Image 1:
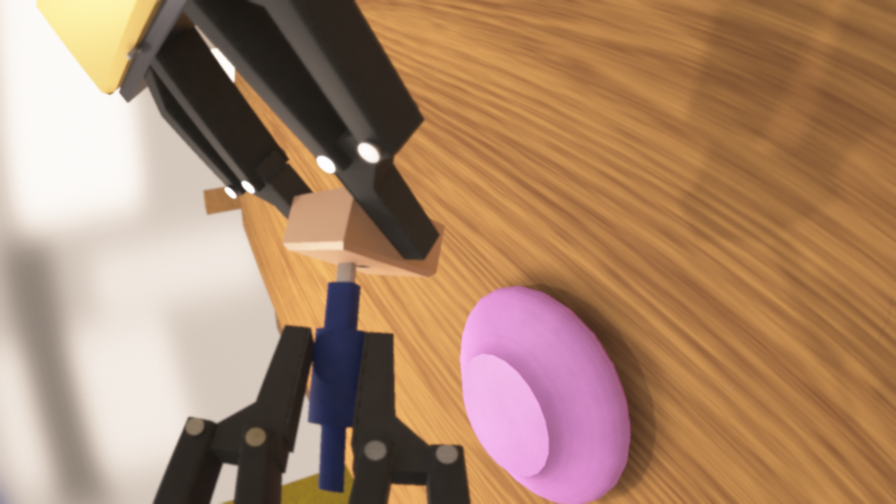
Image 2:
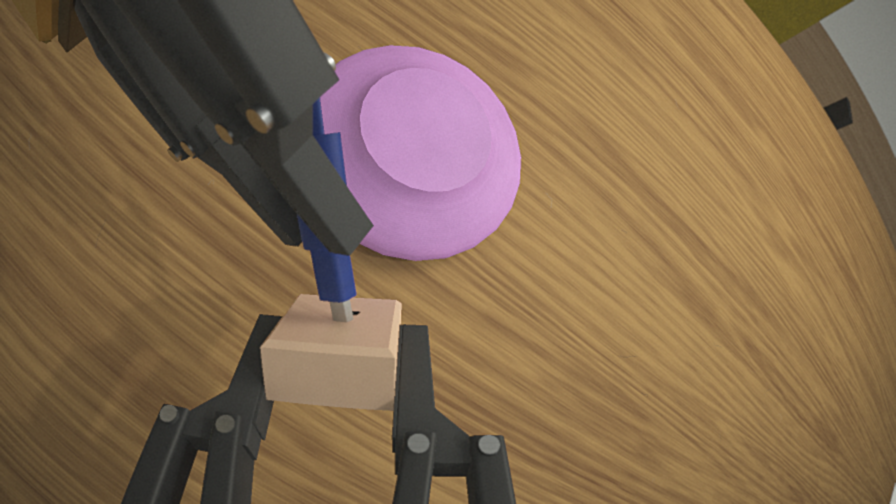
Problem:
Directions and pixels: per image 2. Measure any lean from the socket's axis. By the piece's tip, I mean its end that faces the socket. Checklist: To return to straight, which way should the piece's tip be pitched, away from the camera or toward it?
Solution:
The tip should be pitched 2° away from the camera.

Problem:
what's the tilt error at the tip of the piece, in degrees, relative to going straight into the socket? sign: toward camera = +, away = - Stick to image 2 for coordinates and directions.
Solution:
+2°

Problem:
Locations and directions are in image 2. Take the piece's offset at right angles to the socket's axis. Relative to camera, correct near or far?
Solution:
Far

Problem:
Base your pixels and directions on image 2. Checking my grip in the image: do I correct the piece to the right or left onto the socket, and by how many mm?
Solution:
Right, 1.3 mm

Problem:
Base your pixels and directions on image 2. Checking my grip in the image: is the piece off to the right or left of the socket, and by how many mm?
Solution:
Left, 1.3 mm

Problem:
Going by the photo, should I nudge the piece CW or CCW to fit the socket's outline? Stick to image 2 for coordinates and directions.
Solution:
Nudge it 28° CCW.

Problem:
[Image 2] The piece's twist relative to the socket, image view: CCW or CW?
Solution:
CW

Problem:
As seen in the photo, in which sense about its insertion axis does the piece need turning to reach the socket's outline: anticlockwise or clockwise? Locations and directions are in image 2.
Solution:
anticlockwise

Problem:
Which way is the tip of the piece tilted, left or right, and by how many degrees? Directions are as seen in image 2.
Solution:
Right, 10 degrees
